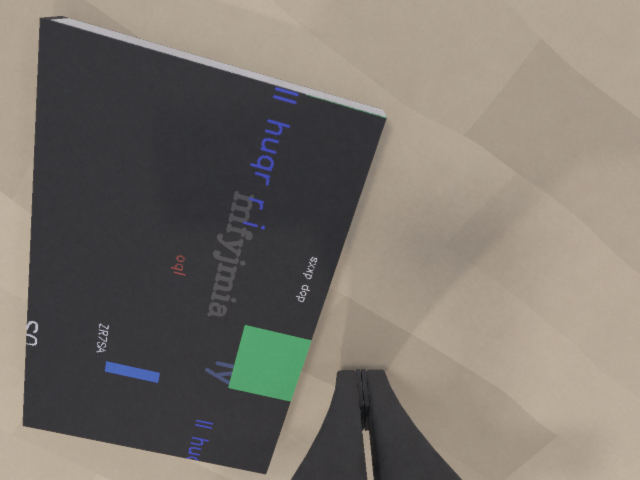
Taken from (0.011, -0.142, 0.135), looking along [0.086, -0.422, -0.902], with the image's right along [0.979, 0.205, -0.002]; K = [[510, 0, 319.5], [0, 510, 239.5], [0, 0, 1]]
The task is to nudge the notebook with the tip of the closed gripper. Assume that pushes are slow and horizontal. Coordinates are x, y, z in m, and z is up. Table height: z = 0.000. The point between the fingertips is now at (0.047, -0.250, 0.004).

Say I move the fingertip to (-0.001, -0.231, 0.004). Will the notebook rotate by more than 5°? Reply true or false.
false
